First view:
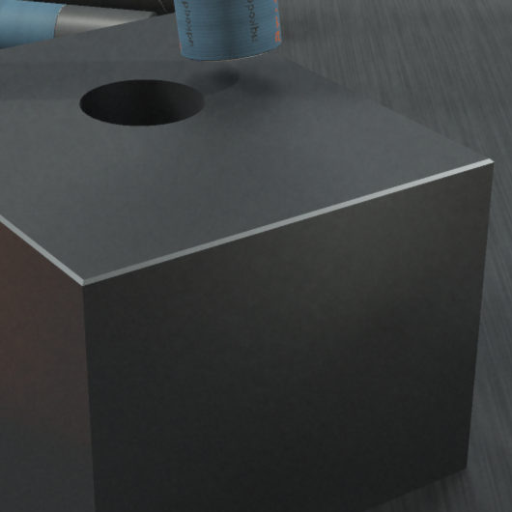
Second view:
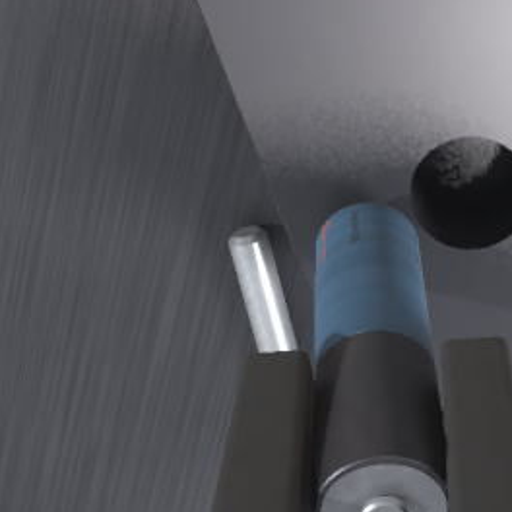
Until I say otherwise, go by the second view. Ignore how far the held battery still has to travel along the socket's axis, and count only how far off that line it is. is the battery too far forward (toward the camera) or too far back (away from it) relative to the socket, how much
too far back, 6.5 mm

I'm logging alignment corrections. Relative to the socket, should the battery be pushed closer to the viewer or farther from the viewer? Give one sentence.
It should be pushed closer to the viewer.

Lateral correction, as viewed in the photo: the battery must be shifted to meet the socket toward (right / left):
Right

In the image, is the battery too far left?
Yes

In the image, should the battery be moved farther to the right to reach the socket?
Yes

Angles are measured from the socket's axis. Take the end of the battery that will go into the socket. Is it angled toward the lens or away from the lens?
Toward the lens

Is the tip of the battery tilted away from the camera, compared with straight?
No

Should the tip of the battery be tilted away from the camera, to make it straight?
Yes

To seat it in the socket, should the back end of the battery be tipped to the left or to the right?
left

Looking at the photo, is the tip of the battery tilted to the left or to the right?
To the left.
